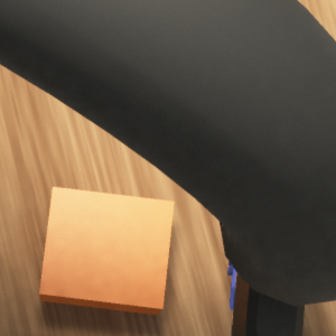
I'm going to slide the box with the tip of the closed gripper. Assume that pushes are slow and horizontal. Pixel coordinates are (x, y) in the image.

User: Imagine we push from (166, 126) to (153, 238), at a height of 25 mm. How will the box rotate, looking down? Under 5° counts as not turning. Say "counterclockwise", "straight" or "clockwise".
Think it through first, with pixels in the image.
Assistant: In the image, it goes mostly down.
The center of mass is at (105, 251).
The push's line passes right of the center of mass.
Pushing down, right of the center of mass, turns it clockwise.
Answer: clockwise
